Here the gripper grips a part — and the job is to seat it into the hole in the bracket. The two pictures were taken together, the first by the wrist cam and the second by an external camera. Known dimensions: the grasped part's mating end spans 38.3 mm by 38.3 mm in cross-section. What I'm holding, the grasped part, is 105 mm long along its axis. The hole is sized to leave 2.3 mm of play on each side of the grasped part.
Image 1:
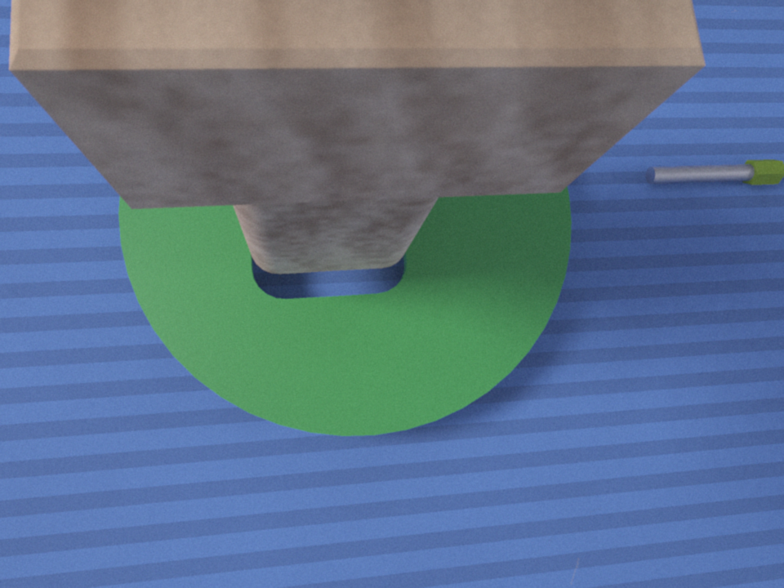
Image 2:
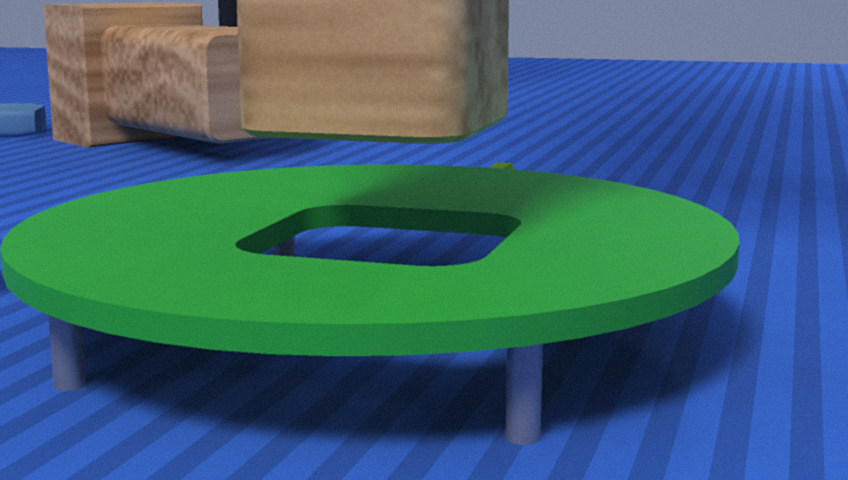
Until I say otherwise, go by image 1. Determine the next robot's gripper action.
It's lined up and straight, so push it straight in.
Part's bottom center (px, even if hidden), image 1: (326, 198)
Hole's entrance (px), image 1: (327, 221)
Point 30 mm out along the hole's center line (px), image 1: (330, 182)
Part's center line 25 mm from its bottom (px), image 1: (329, 157)
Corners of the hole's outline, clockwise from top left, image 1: (246, 152), (395, 147), (409, 291), (252, 301)
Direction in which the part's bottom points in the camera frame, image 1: [-0.13, 0.20, 0.97]
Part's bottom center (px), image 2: (380, 126)
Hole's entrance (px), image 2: (384, 231)
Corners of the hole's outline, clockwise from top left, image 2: (215, 250), (316, 202), (531, 215), (471, 269)
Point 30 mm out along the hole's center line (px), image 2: (382, 58)
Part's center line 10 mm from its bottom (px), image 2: (379, 67)
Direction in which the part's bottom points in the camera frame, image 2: [0.00, 0.98, 0.22]
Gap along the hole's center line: 18.4 mm
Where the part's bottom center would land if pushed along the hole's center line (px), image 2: (381, 232)
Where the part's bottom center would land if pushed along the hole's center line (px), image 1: (324, 220)
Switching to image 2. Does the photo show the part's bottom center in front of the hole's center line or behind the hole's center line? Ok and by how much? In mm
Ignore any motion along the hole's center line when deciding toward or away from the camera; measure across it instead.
In front, 0.6 mm
